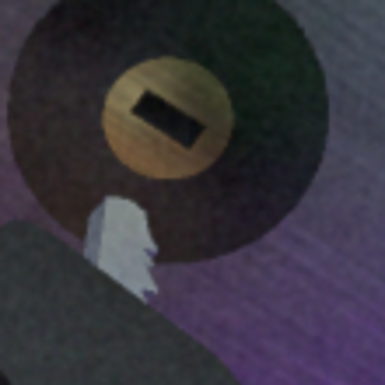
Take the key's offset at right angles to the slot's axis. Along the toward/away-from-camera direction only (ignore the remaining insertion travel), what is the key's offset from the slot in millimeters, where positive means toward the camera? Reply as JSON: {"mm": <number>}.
{"mm": -6}

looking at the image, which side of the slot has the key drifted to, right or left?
left

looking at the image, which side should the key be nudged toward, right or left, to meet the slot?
right

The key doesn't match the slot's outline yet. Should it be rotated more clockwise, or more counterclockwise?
It should be rotated more counterclockwise.

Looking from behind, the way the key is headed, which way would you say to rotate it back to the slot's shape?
Counterclockwise.

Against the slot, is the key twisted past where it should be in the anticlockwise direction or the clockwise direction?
clockwise
